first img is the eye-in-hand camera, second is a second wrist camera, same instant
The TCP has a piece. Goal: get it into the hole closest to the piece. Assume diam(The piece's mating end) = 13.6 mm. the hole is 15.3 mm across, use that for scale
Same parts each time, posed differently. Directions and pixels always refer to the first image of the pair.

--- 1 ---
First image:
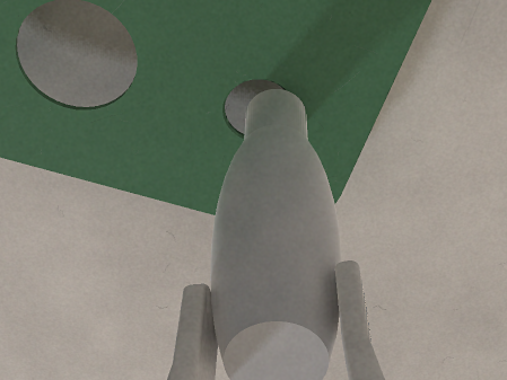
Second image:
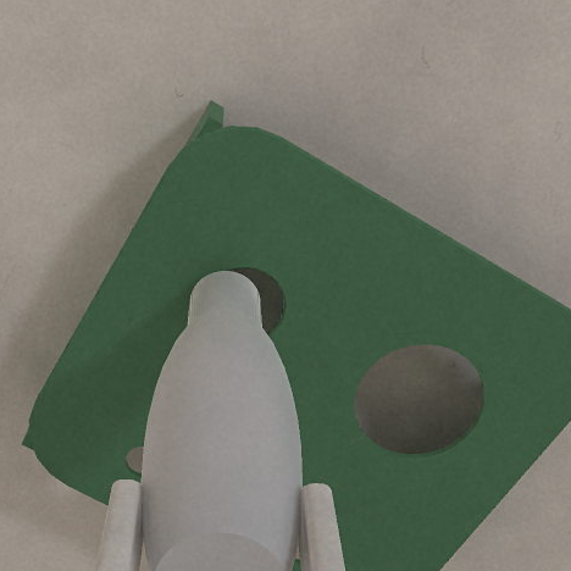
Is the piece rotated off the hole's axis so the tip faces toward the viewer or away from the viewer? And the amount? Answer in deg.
2° away

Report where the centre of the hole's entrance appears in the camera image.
(258,110)

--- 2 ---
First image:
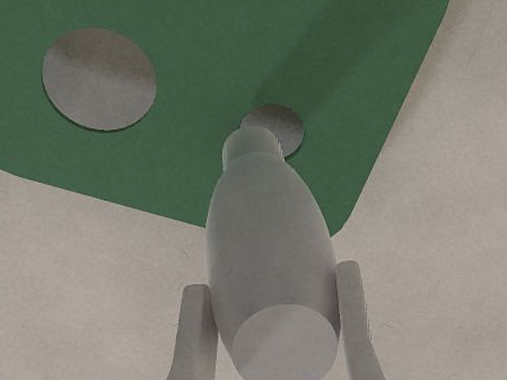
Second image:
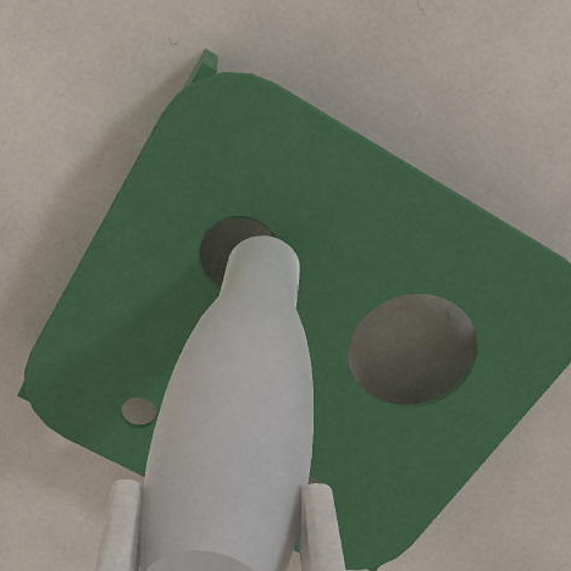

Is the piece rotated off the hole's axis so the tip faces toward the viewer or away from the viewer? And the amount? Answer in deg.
9° away

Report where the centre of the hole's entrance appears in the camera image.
(271,134)

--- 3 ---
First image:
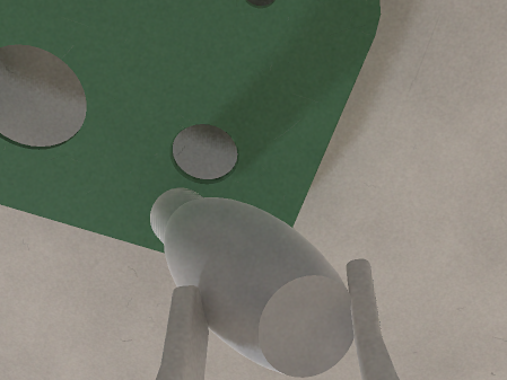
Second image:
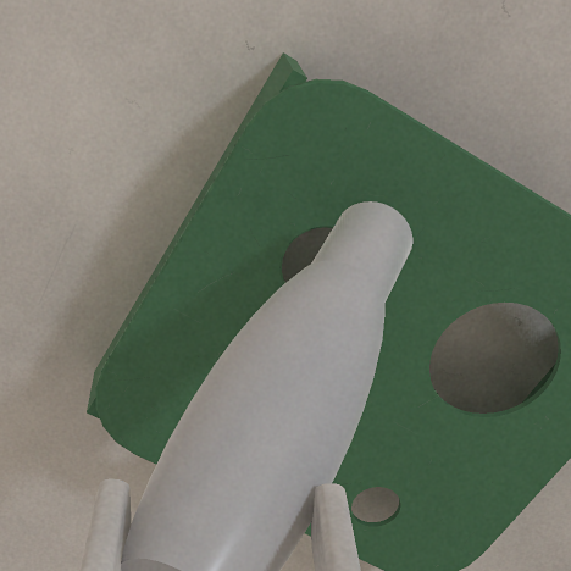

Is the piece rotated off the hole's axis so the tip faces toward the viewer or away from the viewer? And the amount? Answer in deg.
26° away

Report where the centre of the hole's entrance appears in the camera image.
(204,154)

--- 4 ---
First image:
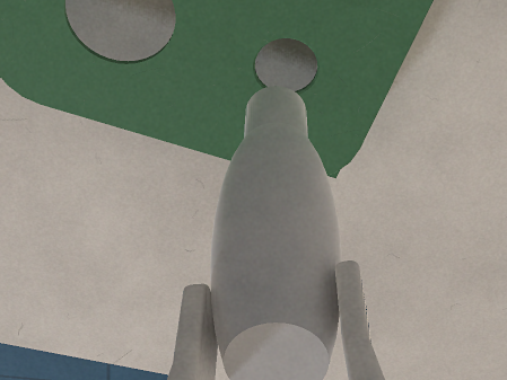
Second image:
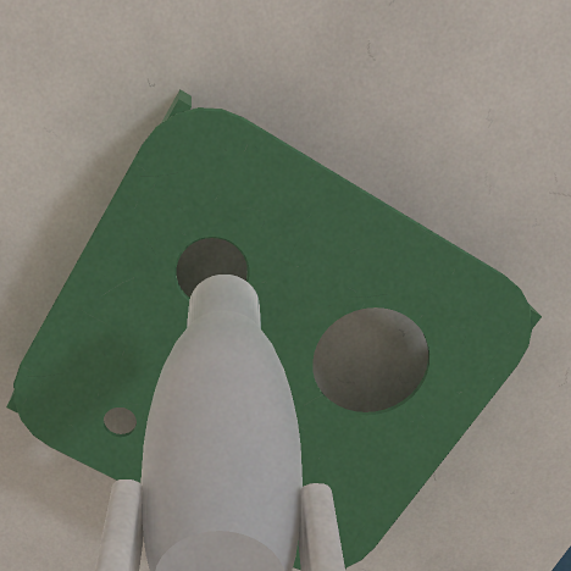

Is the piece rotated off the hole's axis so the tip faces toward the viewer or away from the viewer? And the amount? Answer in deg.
4° away

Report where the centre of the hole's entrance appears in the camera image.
(286,67)
